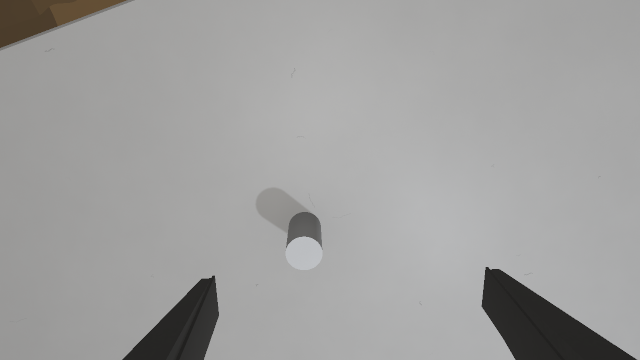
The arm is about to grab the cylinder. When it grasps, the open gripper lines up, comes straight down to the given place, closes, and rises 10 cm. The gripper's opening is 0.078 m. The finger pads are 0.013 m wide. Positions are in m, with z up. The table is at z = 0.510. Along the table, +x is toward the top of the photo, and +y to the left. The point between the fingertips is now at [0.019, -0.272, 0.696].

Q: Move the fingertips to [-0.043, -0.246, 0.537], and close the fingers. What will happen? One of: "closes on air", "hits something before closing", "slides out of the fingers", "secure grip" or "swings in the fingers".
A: secure grip

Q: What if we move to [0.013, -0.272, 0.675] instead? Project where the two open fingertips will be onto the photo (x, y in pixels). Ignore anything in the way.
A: [231, 278] and [457, 271]

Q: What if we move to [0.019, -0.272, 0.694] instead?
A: [218, 292] and [481, 283]

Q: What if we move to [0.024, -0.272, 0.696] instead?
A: [216, 281] and [485, 272]
